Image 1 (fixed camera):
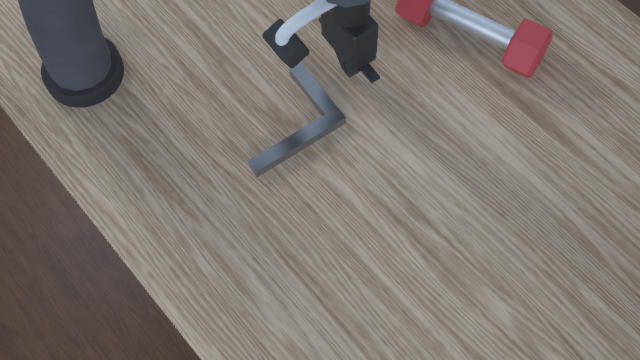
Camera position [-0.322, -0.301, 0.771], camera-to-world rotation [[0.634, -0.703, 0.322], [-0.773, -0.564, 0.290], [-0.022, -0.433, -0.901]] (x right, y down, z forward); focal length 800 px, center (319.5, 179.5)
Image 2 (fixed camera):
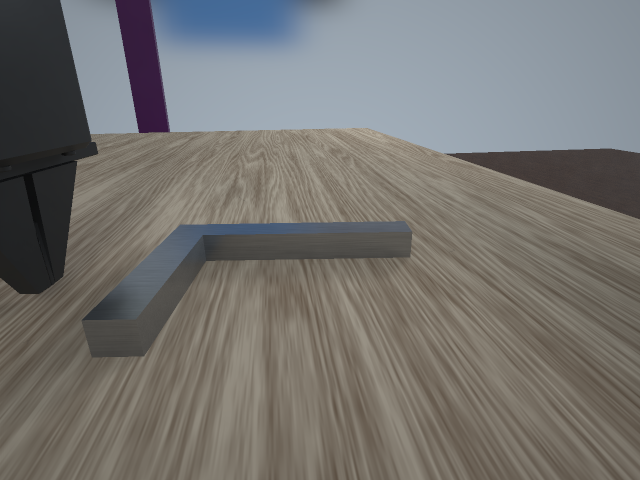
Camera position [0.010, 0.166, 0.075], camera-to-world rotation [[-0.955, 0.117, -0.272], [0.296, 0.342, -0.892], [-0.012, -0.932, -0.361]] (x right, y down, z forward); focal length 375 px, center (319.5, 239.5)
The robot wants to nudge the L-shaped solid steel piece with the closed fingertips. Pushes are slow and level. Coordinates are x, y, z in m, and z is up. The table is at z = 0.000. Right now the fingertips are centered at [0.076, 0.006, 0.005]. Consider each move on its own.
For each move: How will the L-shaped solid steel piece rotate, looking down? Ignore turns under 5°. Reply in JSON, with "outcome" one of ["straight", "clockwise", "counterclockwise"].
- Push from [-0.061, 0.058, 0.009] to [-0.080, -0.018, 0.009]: {"outcome": "counterclockwise"}
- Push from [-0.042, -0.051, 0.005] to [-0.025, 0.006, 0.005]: {"outcome": "clockwise"}
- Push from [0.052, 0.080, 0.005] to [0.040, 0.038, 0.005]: {"outcome": "clockwise"}
